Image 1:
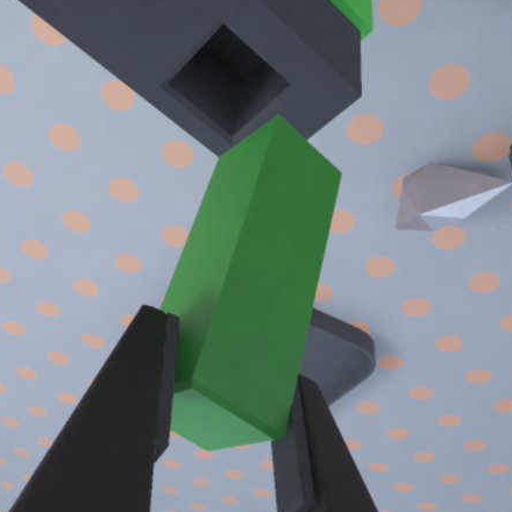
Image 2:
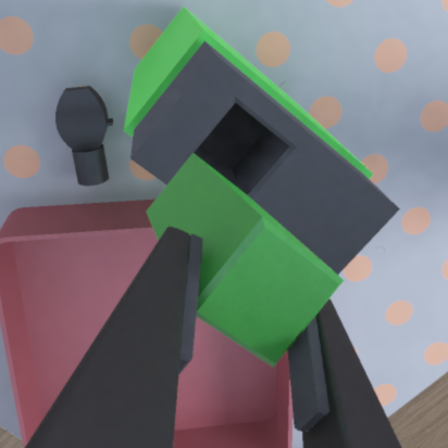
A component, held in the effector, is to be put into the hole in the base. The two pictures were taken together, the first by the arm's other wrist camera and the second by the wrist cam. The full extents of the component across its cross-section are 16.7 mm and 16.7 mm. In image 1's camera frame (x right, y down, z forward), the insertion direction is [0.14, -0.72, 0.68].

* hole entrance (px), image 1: (227, 86)
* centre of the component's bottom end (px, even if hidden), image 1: (280, 161)
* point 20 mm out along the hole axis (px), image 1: (214, 138)
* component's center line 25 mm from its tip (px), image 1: (248, 264)
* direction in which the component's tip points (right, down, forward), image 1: [0.26, -0.78, 0.57]
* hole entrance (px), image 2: (240, 153)
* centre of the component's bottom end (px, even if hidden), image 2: (197, 202)
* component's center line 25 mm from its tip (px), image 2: (223, 235)
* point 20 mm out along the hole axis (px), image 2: (251, 177)
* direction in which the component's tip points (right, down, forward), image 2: [-0.26, -0.23, 0.94]
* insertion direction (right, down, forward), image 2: [-0.14, -0.35, 0.93]
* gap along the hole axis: 29 mm
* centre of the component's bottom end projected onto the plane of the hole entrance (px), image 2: (189, 163)
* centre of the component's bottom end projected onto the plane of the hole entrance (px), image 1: (290, 82)
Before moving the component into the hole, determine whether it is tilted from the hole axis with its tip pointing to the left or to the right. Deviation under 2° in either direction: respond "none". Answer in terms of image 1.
right
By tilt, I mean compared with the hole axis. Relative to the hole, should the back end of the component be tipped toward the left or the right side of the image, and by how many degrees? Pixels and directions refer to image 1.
Toward the right side, 6 degrees
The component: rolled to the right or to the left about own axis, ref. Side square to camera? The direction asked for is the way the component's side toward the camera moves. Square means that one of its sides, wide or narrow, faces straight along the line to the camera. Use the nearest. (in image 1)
right
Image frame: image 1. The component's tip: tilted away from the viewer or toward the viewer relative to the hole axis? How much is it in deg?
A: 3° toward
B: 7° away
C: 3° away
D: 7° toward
D
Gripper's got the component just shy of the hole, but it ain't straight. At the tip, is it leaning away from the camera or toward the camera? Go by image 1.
Toward
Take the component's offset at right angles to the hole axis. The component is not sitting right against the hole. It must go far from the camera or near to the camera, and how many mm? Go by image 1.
Far from the camera, by 4 mm.
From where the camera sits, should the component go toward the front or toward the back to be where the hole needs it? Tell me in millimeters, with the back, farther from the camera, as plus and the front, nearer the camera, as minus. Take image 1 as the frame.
+4 mm
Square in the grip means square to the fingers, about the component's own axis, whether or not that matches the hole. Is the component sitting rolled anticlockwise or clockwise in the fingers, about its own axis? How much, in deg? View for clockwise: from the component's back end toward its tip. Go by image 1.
12° clockwise
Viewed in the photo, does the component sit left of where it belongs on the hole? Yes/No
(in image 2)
Yes
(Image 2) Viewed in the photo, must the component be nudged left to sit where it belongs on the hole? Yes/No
No
